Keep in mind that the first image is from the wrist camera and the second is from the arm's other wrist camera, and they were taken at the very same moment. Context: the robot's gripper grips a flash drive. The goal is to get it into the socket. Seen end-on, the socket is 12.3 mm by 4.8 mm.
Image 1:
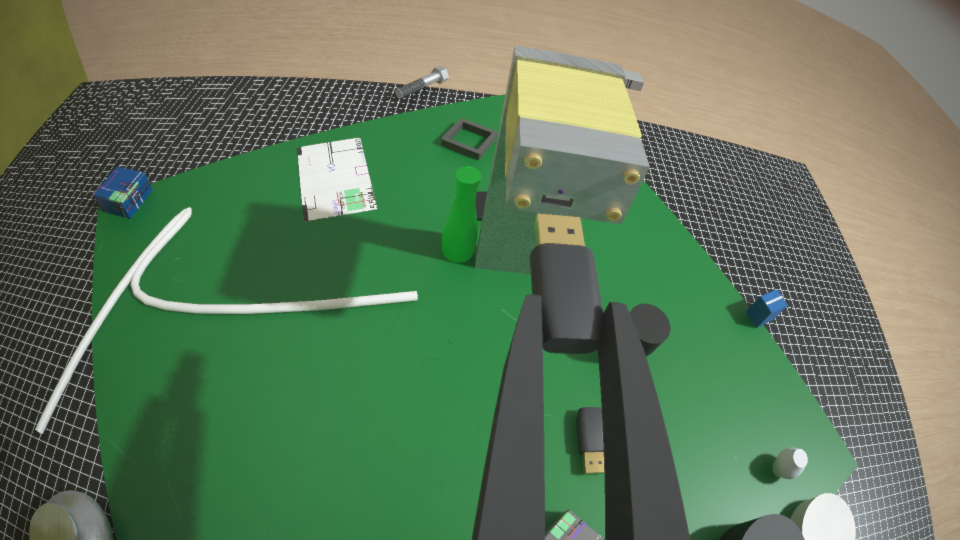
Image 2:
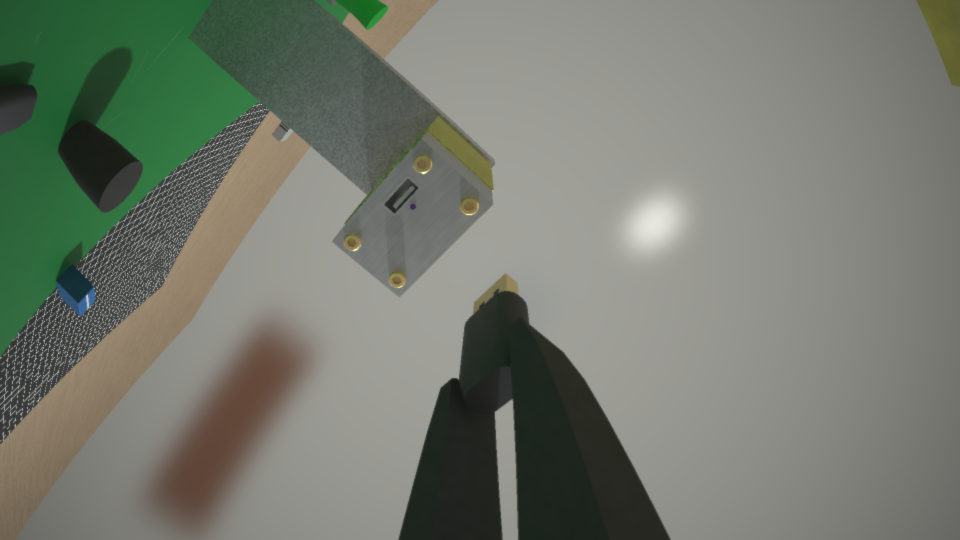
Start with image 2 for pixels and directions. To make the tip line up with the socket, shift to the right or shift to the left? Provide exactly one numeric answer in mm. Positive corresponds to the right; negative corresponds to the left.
-32.1
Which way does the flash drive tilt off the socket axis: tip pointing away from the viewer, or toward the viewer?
toward
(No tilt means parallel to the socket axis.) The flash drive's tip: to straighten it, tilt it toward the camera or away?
Away, by 2°.
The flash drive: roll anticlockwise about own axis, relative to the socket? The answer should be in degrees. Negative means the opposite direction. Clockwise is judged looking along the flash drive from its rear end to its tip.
1
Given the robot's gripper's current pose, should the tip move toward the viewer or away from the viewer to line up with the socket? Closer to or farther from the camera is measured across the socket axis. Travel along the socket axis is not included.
toward
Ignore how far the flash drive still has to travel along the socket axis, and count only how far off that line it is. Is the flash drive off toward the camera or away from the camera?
away from the camera
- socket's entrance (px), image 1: (557, 201)
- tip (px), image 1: (557, 220)
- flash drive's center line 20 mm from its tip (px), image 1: (564, 280)
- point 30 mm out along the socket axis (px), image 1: (562, 263)
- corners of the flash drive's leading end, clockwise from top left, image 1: (537, 212), (580, 216), (576, 227), (534, 224)
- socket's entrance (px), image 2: (401, 196)
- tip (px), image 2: (495, 292)
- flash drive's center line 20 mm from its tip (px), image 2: (495, 336)
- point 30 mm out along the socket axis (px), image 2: (384, 226)
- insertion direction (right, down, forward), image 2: [0.00, -0.41, 0.91]
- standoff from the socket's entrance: 40.6 mm
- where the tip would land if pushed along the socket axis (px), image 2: (492, 237)
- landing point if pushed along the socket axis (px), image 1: (549, 131)
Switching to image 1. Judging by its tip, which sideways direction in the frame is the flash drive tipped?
Left
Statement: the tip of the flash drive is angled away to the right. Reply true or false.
false
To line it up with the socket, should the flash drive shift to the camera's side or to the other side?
the other side
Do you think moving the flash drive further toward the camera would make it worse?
Yes
